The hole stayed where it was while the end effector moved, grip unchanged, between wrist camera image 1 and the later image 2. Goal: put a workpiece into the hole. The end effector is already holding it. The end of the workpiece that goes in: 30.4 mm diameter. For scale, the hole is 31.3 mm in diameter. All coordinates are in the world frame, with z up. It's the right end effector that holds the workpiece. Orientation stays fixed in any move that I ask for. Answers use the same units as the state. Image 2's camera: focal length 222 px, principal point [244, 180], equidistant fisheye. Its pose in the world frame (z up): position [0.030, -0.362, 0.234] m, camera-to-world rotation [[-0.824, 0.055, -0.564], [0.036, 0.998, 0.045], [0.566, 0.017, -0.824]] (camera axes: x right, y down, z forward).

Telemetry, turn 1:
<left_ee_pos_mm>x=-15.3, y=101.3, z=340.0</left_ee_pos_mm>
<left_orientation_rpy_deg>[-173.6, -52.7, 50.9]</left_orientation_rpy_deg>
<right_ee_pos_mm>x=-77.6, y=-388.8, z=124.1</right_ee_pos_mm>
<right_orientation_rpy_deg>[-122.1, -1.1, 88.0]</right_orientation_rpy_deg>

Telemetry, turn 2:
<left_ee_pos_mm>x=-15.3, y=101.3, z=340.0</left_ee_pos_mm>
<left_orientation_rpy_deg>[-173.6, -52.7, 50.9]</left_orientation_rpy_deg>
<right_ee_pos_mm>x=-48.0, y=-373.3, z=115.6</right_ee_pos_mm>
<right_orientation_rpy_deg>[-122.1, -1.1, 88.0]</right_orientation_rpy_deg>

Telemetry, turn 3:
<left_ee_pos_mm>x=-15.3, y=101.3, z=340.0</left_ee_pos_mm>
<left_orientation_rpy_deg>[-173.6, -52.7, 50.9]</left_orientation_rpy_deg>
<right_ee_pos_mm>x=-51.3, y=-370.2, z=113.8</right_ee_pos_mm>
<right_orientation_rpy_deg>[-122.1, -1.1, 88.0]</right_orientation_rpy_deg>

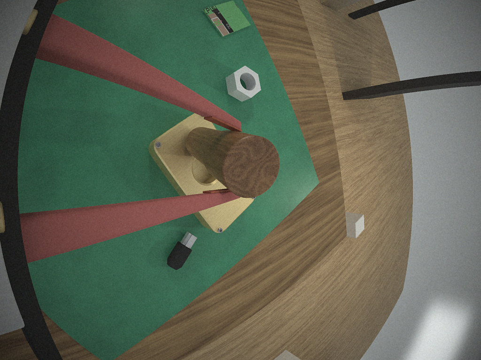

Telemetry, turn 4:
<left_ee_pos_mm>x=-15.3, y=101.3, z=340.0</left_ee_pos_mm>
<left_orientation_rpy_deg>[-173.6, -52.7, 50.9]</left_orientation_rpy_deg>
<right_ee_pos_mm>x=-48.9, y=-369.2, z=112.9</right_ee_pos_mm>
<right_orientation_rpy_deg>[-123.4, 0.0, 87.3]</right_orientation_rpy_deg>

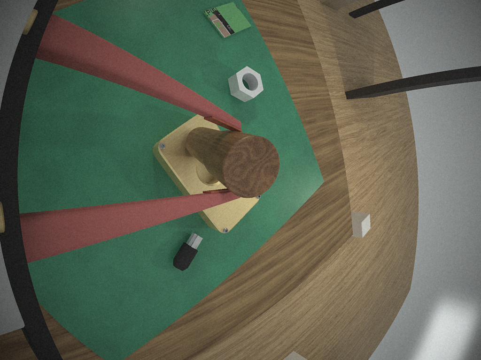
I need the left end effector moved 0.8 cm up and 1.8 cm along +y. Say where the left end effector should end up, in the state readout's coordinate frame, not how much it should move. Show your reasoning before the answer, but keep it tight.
Now at x=-15.3, y=101.3, z=340.0
Move by x=0.0, y=18.0, z=8.0
x: -15.3 + 0.0 = -15.3
y: 101.3 + 18.0 = 119.3
z: 340.0 + 8.0 = 348.0
=> x=-15.3, y=119.3, z=348.0
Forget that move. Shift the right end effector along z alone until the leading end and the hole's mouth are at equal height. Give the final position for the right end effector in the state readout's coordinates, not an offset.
x=-48.9, y=-369.2, z=108.0
